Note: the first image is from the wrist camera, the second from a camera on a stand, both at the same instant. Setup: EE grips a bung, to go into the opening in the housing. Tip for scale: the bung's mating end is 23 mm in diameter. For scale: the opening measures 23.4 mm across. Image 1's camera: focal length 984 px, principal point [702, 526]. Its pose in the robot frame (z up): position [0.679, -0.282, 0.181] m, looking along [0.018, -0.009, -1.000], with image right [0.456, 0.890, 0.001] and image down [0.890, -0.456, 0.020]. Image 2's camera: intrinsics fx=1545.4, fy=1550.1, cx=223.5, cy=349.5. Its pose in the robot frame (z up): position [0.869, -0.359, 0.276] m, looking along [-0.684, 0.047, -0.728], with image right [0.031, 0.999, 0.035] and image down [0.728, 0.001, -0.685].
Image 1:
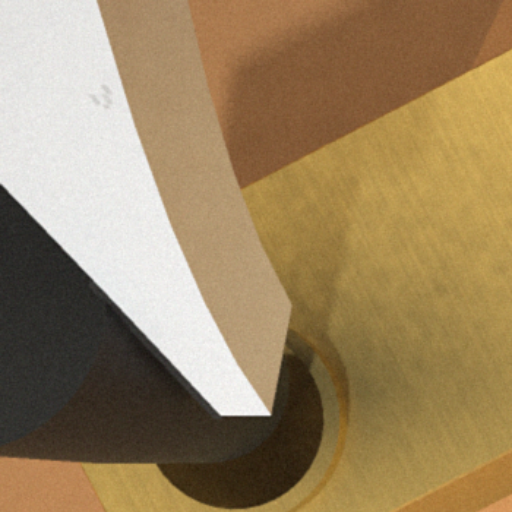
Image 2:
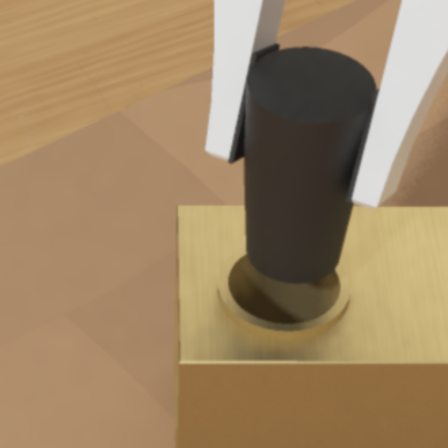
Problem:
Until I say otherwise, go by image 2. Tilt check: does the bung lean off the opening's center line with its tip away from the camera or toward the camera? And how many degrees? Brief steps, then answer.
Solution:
Tip at [293, 251]
30 mm back along its center line: [306, 133]
If it were straight, that would be at [303, 136]
The difference has a component of 2.9 px away from the camera
At about 3.3 px/mm, that's 2.9 / 3.3 = 0.9 mm
Its back end leans asin(0.9 / 30) = 2° that way, so its tip points toward the camera
So: Toward, 2°
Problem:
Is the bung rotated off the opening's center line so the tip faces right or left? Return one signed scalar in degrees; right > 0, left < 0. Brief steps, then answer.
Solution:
Tip at [293, 251]
30 mm back along its center line: [306, 133]
If it were straight, that would be at [303, 136]
The difference has a component of 2.1 px right
At about 5.22 px/mm, that's 2.1 / 5.22 = 0.4 mm
Its back end leans asin(0.4 / 30) = 1° that way, so its tip points left
So: -1
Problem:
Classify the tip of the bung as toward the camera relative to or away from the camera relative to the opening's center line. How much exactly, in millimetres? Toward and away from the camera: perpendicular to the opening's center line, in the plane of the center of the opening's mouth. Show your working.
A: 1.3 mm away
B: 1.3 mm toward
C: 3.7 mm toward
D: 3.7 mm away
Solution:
Image 2: tip at [293, 251], opening at [284, 283]
Image 1: tip at [210, 383], opening at [233, 419]
Let g be the gap along the axis, d the offset away from image 2's camera, and s the offset to the right in image 2
s ≈ 1.2 mm
In image 2 it looks 6.7 mm out along the axis: 0.72 g + 0.7 d = 6.7
In image 1 it looks -3.8 mm across the axis (down is positive): -0.86 d - 0.51 s = -3.8
Solving: g = 5.7 mm, d = 3.7 mm
So: D
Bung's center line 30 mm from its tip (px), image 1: [49, 333]
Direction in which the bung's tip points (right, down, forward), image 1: [0.00, 0.01, 1.00]
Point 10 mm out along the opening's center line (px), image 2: [287, 247]
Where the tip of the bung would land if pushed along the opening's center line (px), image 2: [291, 271]
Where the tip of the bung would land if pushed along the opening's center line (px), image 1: [232, 389]
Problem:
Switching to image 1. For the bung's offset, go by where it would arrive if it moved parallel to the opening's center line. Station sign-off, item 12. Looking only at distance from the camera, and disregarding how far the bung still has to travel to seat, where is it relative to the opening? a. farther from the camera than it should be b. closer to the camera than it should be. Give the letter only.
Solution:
a
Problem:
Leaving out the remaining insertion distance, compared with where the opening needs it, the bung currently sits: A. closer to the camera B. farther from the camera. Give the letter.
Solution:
B
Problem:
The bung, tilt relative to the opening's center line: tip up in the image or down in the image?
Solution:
Down
